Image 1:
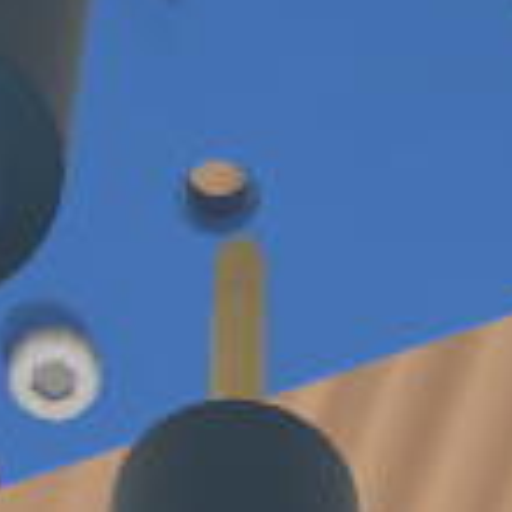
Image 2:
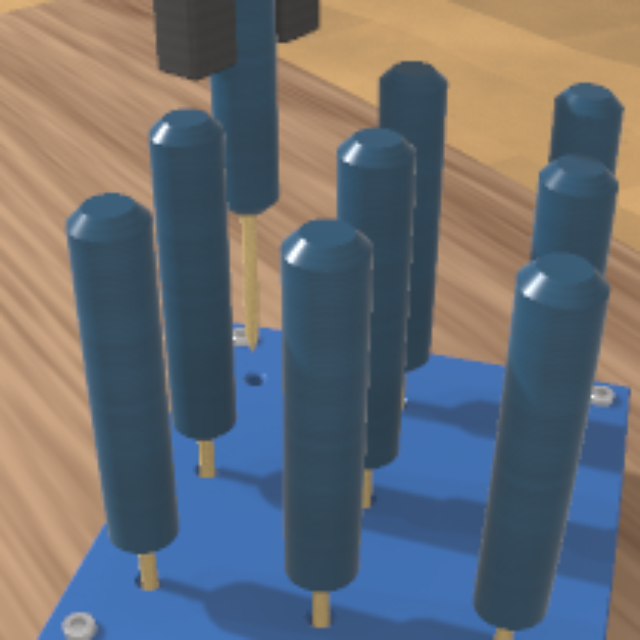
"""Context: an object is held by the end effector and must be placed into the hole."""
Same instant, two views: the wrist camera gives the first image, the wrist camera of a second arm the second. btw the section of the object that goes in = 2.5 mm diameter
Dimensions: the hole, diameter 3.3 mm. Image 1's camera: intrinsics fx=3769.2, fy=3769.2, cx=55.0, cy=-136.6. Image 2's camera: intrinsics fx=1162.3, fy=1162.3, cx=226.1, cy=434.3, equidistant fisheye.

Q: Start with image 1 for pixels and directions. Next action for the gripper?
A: Move the object 1.3 mm to the left and 0.8 mm further from the camera. Then push it straight in.
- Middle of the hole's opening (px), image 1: (217, 195)
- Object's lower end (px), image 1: (241, 235)
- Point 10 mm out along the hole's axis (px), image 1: (213, 270)
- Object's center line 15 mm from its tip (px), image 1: (238, 359)
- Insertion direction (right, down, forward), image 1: [0.06, -0.28, 0.96]
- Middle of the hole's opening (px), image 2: (255, 378)
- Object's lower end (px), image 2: (252, 350)
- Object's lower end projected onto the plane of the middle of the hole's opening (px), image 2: (253, 383)
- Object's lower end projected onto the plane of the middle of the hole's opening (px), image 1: (242, 182)
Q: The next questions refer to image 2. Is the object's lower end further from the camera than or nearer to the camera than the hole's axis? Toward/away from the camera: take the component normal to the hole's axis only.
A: Nearer
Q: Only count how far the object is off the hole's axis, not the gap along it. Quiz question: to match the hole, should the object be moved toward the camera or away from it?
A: Away from it
